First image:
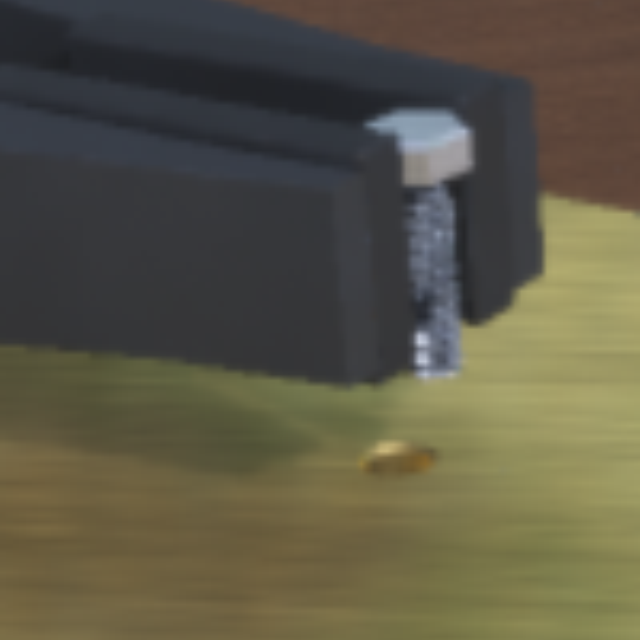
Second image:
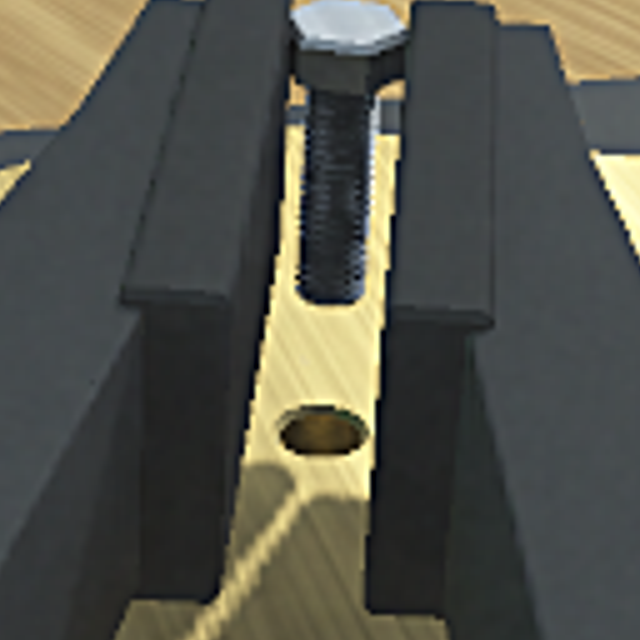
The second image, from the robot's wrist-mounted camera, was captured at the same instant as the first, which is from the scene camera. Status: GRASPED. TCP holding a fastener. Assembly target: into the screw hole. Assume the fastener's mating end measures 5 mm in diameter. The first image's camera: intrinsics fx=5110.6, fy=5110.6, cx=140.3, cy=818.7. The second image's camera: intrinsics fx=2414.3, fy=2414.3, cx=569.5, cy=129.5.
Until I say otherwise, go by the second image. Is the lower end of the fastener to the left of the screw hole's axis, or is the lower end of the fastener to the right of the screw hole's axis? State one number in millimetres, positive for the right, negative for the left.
+0.1

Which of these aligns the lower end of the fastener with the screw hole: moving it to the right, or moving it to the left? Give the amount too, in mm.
Left, 0.1 mm

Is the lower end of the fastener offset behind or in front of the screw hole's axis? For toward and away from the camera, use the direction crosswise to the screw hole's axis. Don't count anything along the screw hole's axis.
Behind

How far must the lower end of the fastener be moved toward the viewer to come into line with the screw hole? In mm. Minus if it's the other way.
+4.2
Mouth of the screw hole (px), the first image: (398, 459)
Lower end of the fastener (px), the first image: (432, 368)
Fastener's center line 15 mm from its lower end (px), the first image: (418, 192)
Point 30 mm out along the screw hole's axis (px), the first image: (369, 109)
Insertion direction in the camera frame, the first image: [0.10, 0.88, 0.46]
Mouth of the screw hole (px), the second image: (320, 431)
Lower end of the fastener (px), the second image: (330, 291)
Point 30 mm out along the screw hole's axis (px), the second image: (344, 35)
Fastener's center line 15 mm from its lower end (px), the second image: (342, 96)
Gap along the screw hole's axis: 8.7 mm
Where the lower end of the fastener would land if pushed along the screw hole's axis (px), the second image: (323, 398)
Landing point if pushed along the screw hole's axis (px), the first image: (440, 468)
